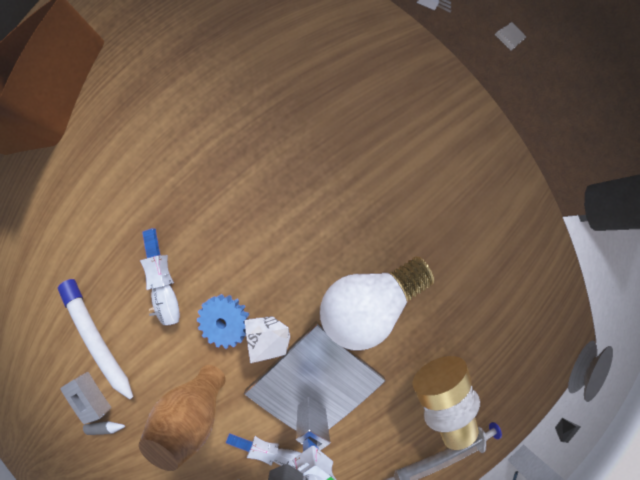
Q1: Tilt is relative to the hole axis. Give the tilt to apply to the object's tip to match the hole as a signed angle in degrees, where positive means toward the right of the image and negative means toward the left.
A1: +2°
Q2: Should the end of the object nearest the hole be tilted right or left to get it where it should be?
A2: right
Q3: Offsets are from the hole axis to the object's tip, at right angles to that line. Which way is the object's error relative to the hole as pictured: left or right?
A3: Left
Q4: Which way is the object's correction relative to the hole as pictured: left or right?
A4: Right
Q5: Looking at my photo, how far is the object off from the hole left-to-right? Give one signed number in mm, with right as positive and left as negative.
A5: -1 mm
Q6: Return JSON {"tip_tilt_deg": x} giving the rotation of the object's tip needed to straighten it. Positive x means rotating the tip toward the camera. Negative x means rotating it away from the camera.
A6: {"tip_tilt_deg": 15}
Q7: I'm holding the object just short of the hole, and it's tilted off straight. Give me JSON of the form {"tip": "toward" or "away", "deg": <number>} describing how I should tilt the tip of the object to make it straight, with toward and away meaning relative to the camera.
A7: {"tip": "toward", "deg": 15}
